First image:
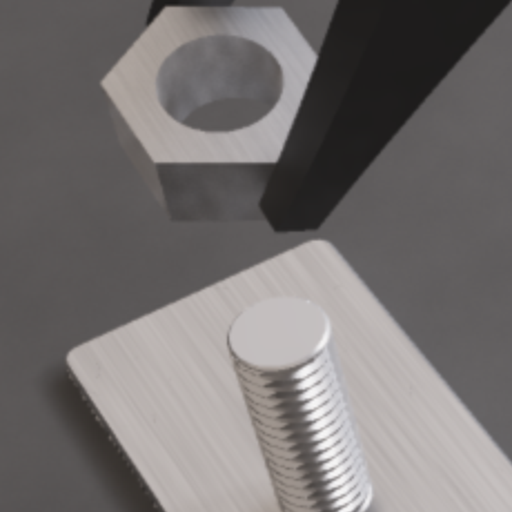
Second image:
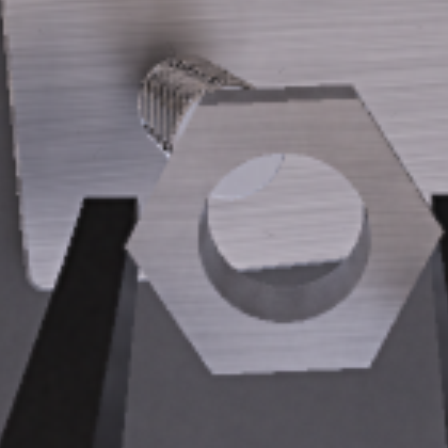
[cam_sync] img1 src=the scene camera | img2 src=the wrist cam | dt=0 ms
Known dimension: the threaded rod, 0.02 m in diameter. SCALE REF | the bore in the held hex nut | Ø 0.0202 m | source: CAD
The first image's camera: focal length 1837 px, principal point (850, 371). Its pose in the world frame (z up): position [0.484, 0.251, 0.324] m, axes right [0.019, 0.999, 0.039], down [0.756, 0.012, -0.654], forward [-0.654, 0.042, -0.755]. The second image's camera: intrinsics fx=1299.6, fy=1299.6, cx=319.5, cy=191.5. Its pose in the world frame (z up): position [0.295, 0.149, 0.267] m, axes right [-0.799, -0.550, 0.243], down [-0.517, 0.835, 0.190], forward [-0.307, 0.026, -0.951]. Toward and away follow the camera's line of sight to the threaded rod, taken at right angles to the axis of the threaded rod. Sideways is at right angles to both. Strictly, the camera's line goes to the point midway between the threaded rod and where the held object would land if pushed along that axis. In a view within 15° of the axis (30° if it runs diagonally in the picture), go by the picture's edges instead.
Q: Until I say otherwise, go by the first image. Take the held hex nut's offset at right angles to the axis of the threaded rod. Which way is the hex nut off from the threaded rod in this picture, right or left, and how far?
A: Right, 2 mm
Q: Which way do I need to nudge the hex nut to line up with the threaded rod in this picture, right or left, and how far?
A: Left, 2 mm
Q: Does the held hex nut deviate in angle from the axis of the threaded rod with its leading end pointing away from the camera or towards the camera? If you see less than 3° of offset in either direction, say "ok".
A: Away
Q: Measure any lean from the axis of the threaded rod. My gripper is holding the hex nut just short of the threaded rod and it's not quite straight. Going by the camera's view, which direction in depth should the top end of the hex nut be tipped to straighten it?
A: Away from the camera
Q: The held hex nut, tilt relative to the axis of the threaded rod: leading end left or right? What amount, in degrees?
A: Left, 2°
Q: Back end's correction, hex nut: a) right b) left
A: b
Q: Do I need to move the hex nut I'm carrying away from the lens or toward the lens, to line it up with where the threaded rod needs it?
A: I need to move it away from the lens.
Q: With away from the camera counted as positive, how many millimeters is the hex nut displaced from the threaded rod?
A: -1 mm
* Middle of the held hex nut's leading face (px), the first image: (233, 144)
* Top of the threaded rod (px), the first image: (277, 331)
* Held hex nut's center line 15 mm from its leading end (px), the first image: (221, 90)
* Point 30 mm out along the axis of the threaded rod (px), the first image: (245, 219)
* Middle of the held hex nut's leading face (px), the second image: (285, 210)
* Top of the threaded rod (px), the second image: (231, 142)
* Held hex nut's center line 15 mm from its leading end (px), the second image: (284, 235)
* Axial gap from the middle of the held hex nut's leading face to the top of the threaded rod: 49 mm
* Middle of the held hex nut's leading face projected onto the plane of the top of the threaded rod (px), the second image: (221, 150)
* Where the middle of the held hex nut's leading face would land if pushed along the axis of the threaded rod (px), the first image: (288, 333)
